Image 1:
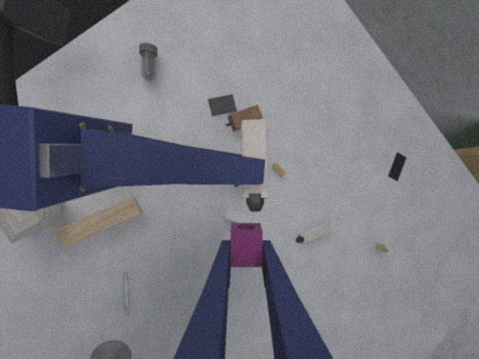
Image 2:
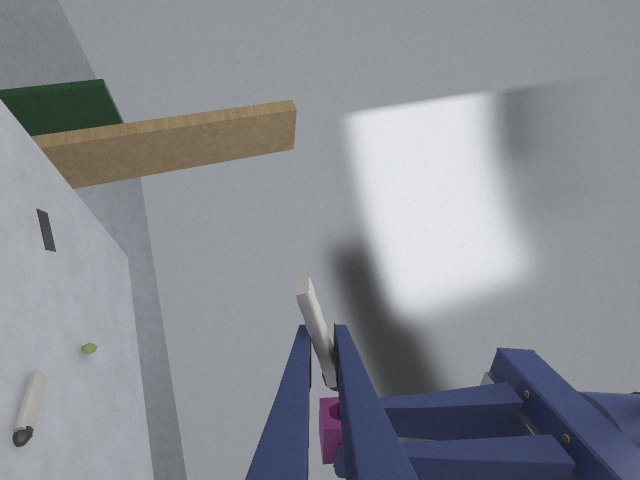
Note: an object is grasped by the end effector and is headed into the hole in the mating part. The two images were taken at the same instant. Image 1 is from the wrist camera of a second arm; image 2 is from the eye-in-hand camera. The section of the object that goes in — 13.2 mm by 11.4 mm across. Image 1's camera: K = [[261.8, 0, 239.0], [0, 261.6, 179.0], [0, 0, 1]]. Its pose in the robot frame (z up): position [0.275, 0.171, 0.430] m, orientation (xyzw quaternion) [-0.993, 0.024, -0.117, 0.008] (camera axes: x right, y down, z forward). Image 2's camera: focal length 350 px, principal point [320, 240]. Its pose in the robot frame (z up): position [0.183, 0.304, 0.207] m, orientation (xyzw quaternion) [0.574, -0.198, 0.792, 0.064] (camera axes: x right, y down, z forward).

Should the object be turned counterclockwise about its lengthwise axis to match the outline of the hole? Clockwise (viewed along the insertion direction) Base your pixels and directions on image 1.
Yes

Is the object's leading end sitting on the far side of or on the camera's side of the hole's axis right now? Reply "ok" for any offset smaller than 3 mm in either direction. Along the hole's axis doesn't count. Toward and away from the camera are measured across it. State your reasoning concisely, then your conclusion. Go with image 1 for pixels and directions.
Image 1: leading end at [255, 211], hole at [246, 227]
Image 2: leading end at [337, 386], hole at [339, 411]
Let g be the gap along the axis, d the offset away from image 1's camera, and s the offset to the right in image 1
s ≈ 6.6 mm
In image 1 it looks 11.0 mm out along the axis: 0.95 g + 0.31 d - 0.01 s = 11.0
In image 2 it looks -1.6 mm across the axis (right is positive): -0.99 d - 0.14 s = -1.6
Solving: g = 11.4 mm, d = 0.7 mm
Answer: ok

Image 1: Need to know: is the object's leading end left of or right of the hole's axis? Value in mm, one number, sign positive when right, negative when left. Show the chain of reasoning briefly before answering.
Leading end at [255, 211], hole at [246, 227]
Gap along the axis ≈ 11.4 mm
Pushed straight in, it lands at [255, 227]
Its miss has a component of 9.1 px right
Scale that way ≈ 1.38 px/mm
Offset = 9.1 / 1.38 = 6.6 mm
Answer: +6.6

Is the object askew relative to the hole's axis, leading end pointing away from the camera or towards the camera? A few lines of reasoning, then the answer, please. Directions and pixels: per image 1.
If it were straight, the object would be seen about 75° from end-on
It's seen about 92° from end-on
Its rear end leans 92 - 75 = 17° away from the camera, so its leading end points towards the camera
Answer: Towards

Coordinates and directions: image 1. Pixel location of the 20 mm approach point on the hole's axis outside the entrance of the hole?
[246, 200]

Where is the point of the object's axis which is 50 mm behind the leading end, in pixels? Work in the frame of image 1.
[254, 144]

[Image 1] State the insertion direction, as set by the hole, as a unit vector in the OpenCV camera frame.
[0.00, 0.99, 0.14]

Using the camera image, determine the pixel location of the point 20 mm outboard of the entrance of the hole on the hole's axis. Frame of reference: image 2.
[340, 383]

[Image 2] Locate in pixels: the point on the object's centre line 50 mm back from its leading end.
[312, 315]

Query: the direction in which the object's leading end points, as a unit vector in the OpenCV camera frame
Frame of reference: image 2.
[0.28, 0.89, 0.35]

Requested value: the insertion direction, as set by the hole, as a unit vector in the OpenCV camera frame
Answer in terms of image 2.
[-0.02, 0.94, 0.33]

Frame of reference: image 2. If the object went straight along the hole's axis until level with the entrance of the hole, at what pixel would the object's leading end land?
[337, 402]
